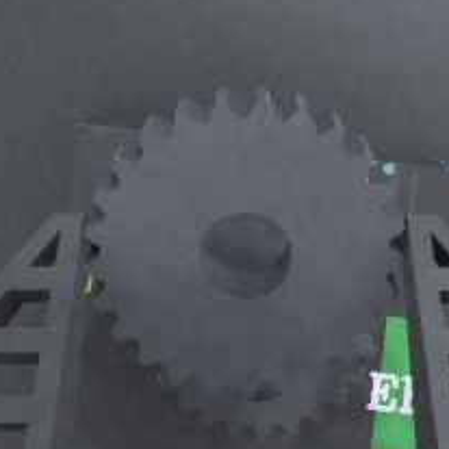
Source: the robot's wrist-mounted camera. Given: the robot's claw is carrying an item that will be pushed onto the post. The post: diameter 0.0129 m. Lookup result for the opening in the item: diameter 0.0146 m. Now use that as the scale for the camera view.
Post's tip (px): [259, 365]
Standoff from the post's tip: 8.5 mm
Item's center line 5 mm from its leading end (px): [245, 246]
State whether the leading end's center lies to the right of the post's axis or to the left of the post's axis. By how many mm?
Left, 2.9 mm
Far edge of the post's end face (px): [258, 401]
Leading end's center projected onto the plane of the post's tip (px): [246, 220]
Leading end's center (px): [245, 232]
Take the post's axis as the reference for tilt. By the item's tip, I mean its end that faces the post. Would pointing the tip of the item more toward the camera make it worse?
Yes
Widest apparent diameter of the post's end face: 74 px
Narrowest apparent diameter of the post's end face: 73 px
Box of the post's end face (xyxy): [222, 328, 296, 401]
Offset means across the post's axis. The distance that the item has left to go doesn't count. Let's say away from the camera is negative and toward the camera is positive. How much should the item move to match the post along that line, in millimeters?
-25.4 mm
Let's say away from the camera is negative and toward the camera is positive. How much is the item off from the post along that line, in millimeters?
+25.4 mm
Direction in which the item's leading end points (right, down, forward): [-0.01, -0.21, 0.98]
